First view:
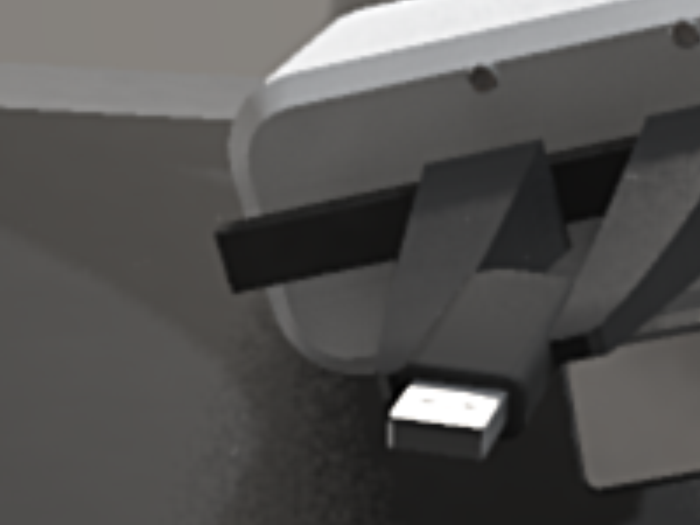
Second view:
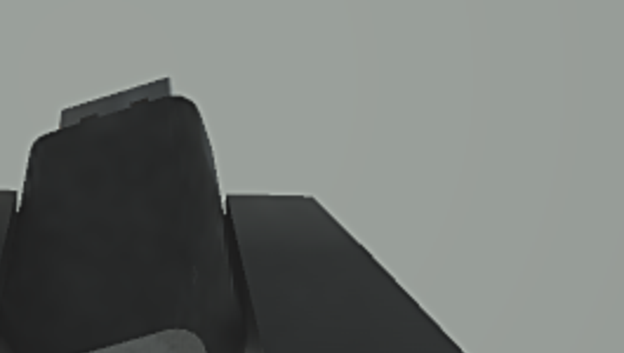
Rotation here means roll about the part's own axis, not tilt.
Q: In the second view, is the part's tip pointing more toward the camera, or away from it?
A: away
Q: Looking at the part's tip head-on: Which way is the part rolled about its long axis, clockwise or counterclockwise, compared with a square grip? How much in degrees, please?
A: clockwise, 19 degrees
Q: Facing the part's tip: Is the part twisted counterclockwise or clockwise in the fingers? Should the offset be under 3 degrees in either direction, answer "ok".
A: clockwise
